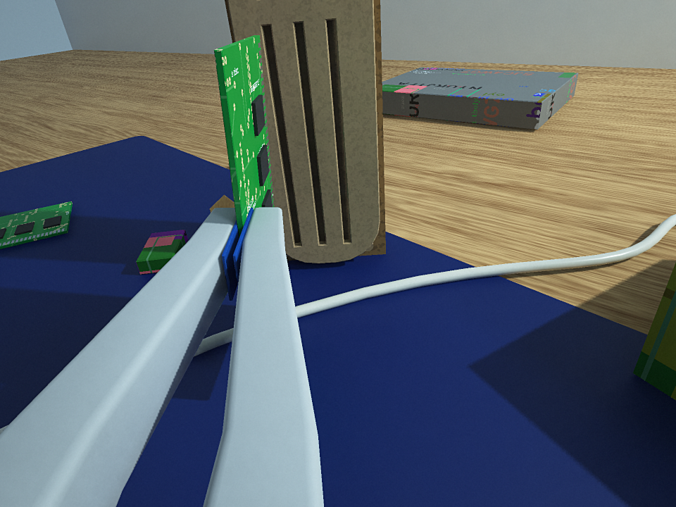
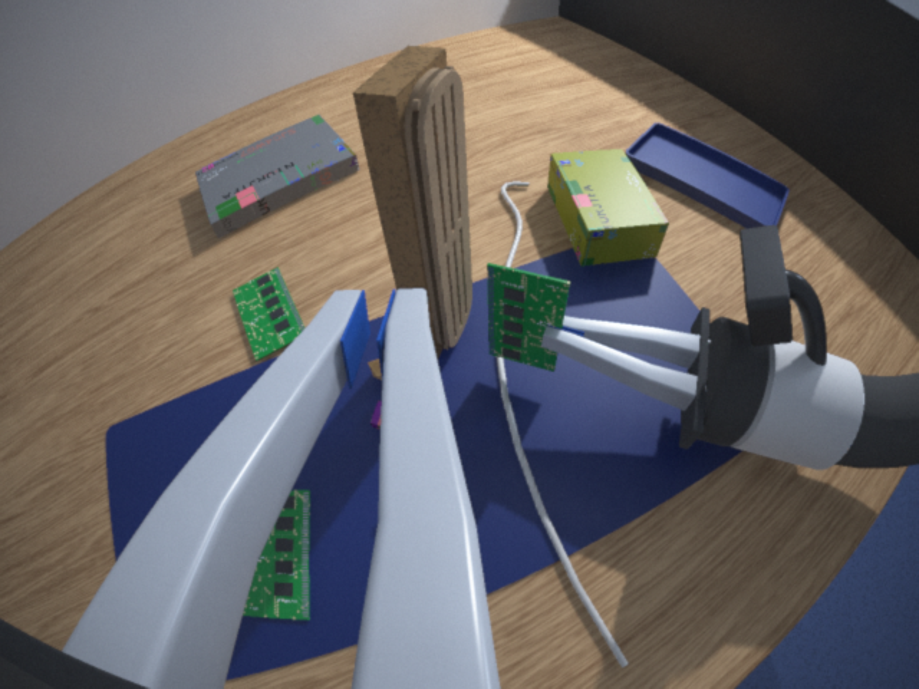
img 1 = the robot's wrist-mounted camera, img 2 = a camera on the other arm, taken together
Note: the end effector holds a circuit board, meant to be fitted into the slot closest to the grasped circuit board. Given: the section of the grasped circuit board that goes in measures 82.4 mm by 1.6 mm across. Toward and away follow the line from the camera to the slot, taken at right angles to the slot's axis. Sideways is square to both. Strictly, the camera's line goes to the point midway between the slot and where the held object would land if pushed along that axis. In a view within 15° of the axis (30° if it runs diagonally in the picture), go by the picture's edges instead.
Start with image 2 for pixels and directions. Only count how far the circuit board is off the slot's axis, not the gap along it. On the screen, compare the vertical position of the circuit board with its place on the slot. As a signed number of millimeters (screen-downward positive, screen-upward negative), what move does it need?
-2.0 mm

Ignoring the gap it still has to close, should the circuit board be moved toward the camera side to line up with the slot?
No

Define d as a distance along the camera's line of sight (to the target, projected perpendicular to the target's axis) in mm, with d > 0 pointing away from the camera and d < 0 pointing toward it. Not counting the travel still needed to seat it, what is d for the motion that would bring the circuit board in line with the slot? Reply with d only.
1.4

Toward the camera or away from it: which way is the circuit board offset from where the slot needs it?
Toward

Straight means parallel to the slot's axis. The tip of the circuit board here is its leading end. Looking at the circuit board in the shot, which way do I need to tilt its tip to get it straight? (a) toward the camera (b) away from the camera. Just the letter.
a

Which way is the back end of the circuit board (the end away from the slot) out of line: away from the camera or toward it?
Toward it
